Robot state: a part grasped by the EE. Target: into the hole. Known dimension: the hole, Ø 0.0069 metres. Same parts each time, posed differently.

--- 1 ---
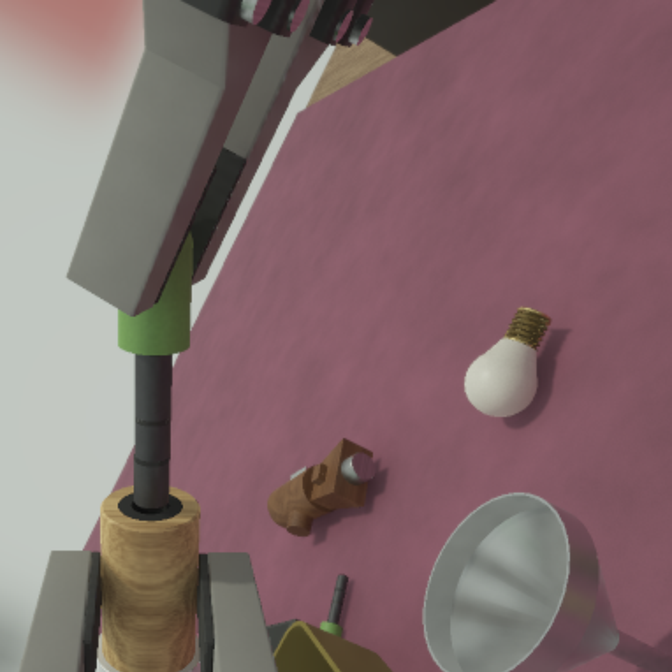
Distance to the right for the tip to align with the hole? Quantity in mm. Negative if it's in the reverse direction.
-0.2
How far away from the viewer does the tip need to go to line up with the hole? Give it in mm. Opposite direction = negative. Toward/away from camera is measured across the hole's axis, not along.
0.1
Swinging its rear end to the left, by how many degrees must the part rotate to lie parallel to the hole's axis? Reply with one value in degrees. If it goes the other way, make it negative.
0
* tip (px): (151, 505)

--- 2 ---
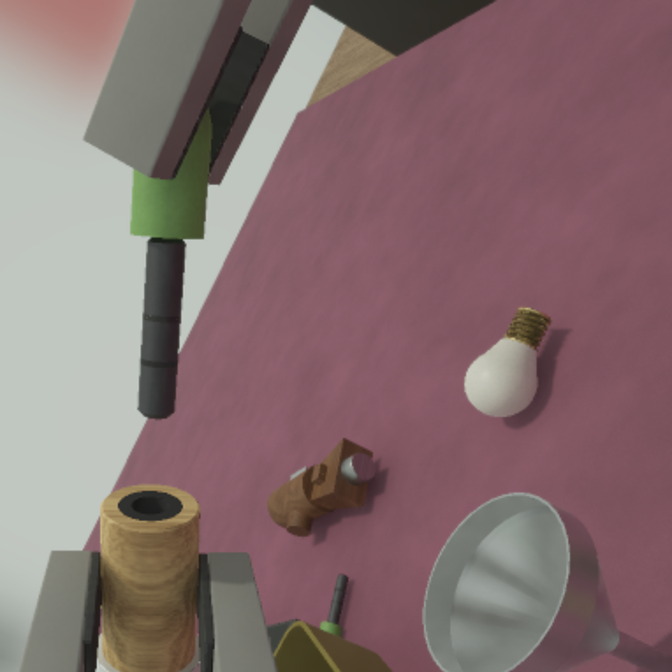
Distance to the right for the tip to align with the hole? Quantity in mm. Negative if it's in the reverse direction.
-0.8
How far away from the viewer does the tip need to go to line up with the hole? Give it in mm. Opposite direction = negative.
1.4
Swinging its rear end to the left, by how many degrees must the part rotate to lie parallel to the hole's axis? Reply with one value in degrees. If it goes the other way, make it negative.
3
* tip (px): (155, 415)

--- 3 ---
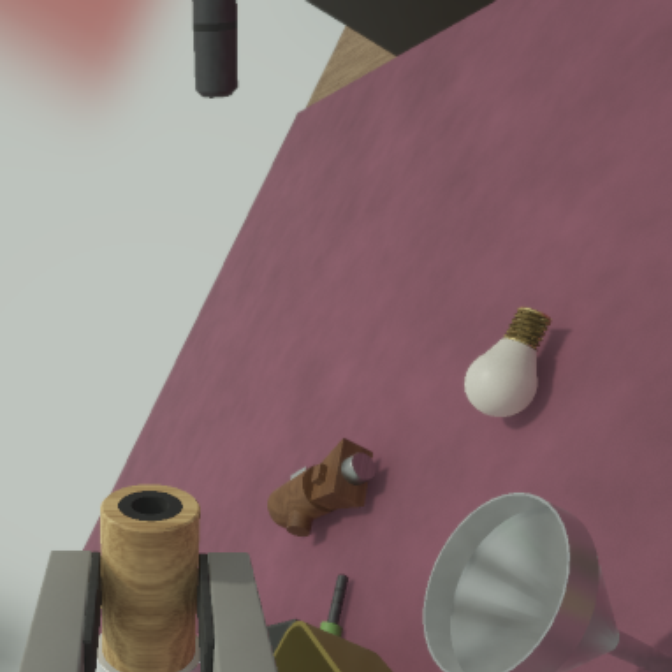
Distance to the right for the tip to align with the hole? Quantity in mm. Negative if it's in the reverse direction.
-9.2
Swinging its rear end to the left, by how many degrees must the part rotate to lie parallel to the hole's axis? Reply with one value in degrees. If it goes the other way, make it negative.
-4
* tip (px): (216, 95)

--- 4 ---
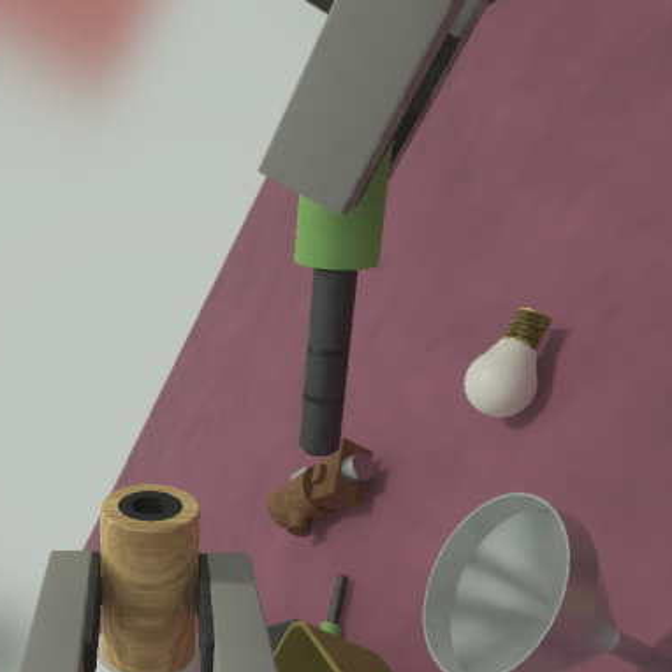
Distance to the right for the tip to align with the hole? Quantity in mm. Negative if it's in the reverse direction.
-27.8
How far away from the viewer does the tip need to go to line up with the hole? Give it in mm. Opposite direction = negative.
10.1
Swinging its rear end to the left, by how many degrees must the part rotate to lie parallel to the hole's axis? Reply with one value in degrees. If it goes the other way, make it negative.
0
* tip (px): (318, 451)

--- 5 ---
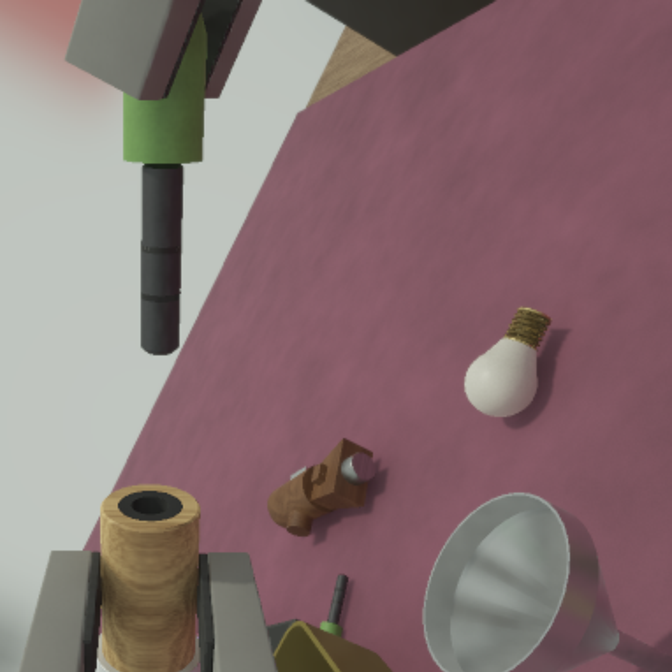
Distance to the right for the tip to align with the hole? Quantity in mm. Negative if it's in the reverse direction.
-1.3
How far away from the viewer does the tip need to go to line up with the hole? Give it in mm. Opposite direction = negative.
2.9
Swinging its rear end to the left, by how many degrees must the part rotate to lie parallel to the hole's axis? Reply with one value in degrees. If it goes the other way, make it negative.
0
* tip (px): (159, 351)

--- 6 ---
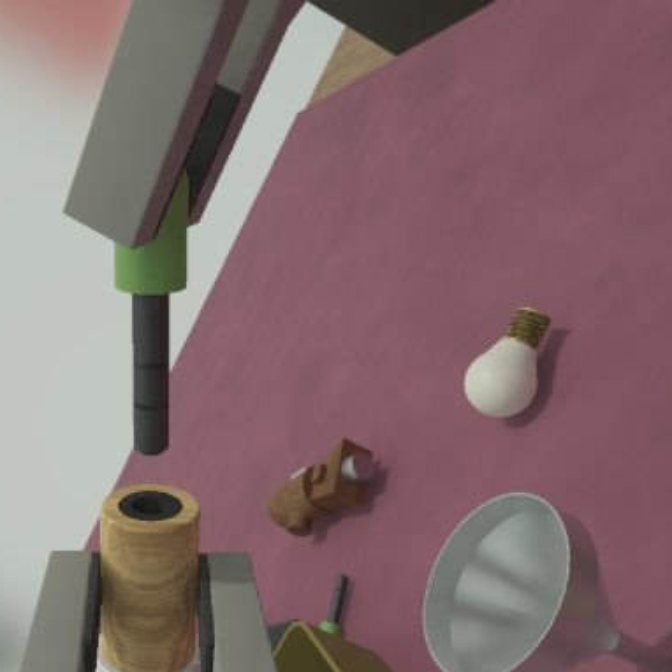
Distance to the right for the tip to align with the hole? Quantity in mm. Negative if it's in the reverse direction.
0.0
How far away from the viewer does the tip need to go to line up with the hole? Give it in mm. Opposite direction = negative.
-3.4
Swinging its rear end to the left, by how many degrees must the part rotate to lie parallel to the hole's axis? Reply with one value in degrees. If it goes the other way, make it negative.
-1
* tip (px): (151, 450)

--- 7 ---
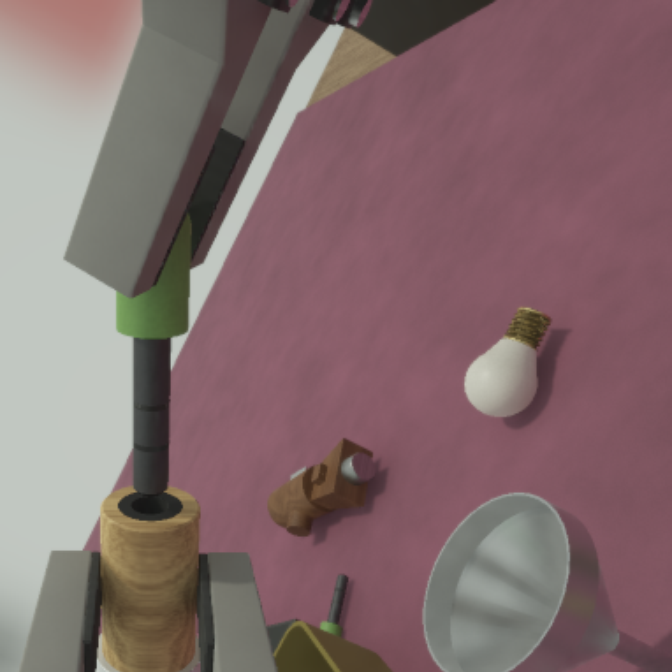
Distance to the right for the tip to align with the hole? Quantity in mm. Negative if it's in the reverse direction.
0.0
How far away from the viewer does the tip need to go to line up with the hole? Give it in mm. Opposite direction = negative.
0.0
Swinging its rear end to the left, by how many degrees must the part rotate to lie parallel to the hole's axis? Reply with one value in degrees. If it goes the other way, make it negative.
0
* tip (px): (150, 491)

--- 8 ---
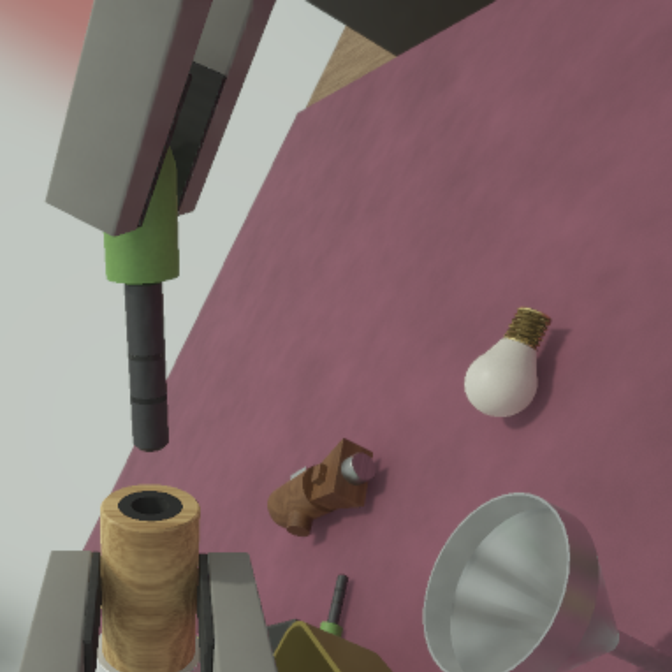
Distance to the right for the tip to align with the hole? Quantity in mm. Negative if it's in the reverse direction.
0.0
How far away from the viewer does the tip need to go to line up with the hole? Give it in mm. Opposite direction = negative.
0.1
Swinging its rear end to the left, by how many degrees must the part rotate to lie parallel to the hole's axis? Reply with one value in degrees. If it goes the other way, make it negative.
-3
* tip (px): (151, 447)
